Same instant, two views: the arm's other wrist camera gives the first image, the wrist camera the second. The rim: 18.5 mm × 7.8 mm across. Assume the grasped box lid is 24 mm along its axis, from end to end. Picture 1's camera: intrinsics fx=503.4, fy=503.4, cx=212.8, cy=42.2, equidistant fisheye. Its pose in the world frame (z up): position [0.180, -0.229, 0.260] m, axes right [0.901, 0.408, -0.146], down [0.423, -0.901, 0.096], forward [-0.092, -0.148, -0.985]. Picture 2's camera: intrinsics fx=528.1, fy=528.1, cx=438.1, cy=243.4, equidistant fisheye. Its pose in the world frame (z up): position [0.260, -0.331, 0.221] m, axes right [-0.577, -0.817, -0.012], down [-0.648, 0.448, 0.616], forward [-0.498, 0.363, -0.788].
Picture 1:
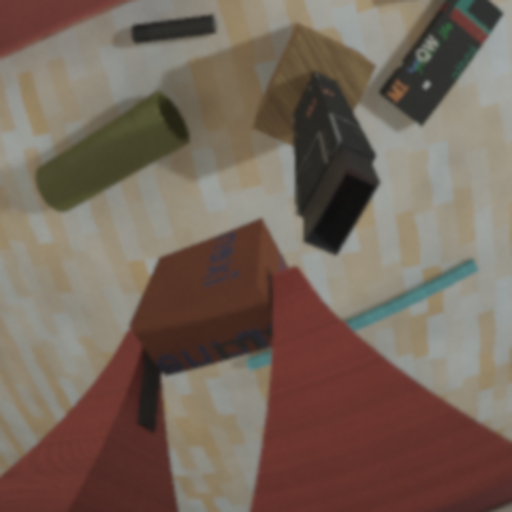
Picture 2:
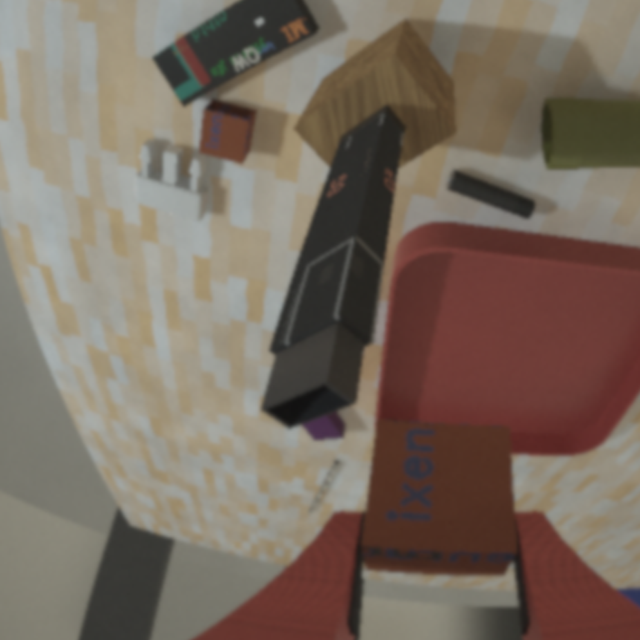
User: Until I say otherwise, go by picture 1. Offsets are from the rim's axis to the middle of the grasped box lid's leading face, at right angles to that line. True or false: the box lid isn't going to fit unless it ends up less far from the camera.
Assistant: True
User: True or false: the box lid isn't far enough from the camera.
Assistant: False
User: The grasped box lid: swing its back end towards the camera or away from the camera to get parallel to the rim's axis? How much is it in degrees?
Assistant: Towards, 0.8 deg
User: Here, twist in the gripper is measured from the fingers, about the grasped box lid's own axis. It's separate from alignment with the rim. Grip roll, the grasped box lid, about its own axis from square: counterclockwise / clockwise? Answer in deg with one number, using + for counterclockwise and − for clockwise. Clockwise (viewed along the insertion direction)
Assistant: -3.3
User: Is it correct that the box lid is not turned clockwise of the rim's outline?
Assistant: No
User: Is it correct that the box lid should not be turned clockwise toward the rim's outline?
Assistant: Yes
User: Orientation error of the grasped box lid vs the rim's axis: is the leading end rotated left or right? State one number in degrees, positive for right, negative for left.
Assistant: -1.5
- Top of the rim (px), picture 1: [342, 213]
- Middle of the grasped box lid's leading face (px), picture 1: [223, 262]
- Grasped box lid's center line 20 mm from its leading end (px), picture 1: [210, 321]
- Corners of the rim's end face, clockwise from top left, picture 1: [346, 166], [381, 182], [336, 256], [303, 242]
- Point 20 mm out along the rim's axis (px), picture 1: [352, 263]
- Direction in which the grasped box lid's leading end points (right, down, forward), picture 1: [0.12, -0.11, 0.99]
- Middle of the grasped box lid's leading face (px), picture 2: [441, 441]
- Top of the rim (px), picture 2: [306, 407]
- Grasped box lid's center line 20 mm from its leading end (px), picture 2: [438, 542]
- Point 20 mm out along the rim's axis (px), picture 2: [287, 504]
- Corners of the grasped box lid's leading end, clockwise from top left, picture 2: [376, 417], [509, 424], [499, 460], [378, 453]
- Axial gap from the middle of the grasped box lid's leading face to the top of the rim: 4.2 mm
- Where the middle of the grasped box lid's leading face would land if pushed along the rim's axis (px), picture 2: [441, 421]
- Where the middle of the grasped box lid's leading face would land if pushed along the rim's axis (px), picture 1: [225, 252]
